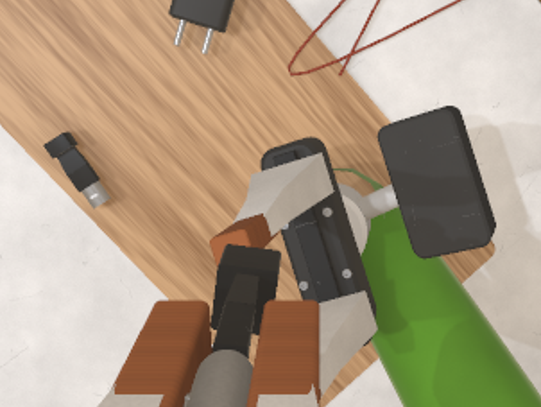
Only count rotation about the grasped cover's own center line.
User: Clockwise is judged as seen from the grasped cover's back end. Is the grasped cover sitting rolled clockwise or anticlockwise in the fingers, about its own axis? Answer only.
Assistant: clockwise

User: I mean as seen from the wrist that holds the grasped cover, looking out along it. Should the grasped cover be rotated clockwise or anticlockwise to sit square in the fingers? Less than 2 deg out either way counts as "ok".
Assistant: anticlockwise

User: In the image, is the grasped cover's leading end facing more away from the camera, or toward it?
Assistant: away
